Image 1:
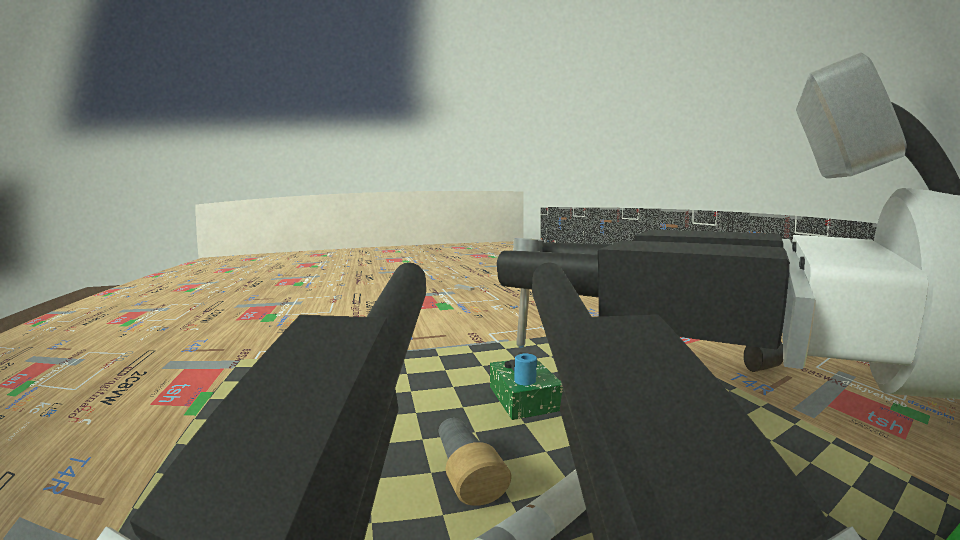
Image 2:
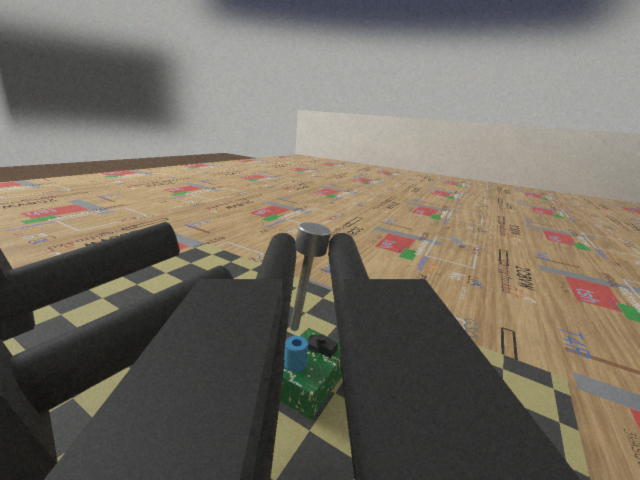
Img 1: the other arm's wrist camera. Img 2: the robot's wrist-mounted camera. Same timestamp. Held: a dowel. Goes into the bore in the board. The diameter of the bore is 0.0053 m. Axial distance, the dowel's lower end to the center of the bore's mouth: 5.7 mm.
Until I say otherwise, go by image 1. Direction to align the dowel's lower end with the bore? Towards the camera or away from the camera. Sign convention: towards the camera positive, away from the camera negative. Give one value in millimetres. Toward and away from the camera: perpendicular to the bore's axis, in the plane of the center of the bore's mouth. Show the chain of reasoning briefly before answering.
Image 1: lower end at [520, 347], bore at [526, 357]
Image 2: lower end at [293, 330], bore at [297, 342]
Let g be the gap along the axis, d the offset away from image 1's camera, and s the offset to the right in image 1
s ≈ -3.0 mm
In image 1 it looks 5.1 mm out along the axis: 0.92 g + 0.38 d = 5.1
In image 2 it looks -2.1 mm across the axis (right is positive): 0.81 d + 0.59 s = -2.1
Solving: g = 5.7 mm, d = -0.4 mm
=> -0.4
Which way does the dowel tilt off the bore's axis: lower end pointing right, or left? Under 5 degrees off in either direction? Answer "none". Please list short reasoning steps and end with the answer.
Lower end at [520, 347]
50 mm back along its center line: [528, 247]
If it were straight, that would be at [521, 247]
The difference has a component of 6.2 px right
At about 2.07 px/mm, that's 6.2 / 2.07 = 3.0 mm
Its tail end leans asin(3.0 / 50) = 3° that way, so its lower end points left
=> none
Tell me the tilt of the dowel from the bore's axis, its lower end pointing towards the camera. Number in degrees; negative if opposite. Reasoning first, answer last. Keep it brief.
If it were straight, the dowel would be seen about 69° from end-on
It's seen about 75° from end-on
Its tail end leans 75 - 69 = 6° away from the camera, so its lower end points towards the camera
=> +6
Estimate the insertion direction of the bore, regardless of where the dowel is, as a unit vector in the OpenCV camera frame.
[0.01, 0.99, 0.16]
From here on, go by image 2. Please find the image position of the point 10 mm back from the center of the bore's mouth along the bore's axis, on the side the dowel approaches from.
[298, 325]
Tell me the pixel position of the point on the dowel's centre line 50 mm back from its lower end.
[313, 237]
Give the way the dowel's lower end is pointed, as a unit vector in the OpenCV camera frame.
[-0.19, 0.92, 0.34]
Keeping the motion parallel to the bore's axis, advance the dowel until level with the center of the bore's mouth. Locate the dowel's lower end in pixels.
[293, 339]
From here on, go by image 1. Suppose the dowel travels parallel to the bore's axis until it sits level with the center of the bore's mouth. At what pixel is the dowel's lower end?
[520, 357]
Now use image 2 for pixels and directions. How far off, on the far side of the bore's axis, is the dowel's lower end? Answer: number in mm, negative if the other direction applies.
+2.2
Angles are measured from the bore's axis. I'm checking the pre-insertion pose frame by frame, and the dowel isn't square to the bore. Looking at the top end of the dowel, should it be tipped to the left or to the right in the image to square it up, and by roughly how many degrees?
To the left, about 7°
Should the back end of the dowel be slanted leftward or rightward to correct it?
It should be slanted leftward.
